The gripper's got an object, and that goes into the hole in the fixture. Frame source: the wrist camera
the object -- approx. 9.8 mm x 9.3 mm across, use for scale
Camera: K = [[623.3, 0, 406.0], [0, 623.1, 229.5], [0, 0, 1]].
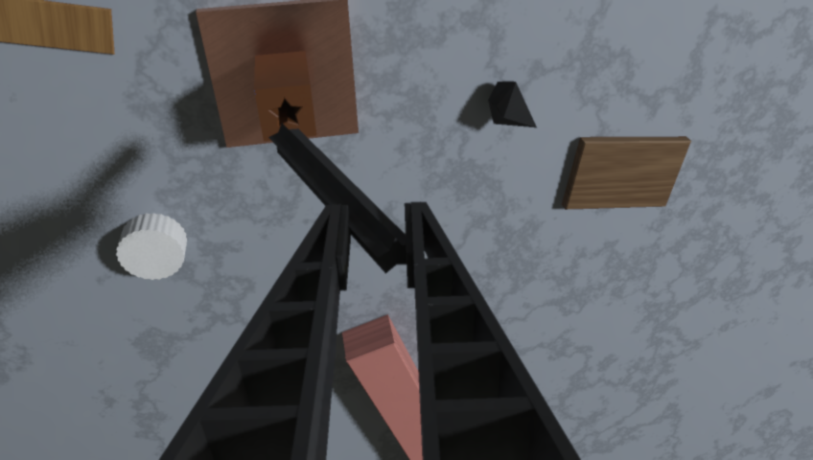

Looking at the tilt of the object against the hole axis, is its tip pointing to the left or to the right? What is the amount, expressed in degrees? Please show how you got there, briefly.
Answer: Tip at (284, 137)
50 mm back along its center line: (361, 218)
If it were straight, that would be at (289, 234)
The difference has a component of 73.0 px to the right
At about 4.12 px/mm, that's 73.0 / 4.12 = 17.7 mm
Its back end leans asin(17.7 / 50) = 21° that way, so its tip points to the left
Final answer: left, 21 deg

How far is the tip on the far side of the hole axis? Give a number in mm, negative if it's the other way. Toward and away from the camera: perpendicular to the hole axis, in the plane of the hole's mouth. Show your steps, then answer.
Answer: Tip at (284, 137), hole at (286, 113)
Gap along the axis ≈ 25.3 mm
Pushed straight in, it lands at (282, 102)
Its miss has a component of 11.2 px nearer to the camera
Scale that way ≈ 2.74 px/mm
Offset = 11.2 / 2.74 = 4.1 mm
Final answer: -4.1

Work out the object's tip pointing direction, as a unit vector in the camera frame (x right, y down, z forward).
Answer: [-0.52, -0.51, 0.69]

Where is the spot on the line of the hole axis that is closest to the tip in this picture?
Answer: (288, 149)
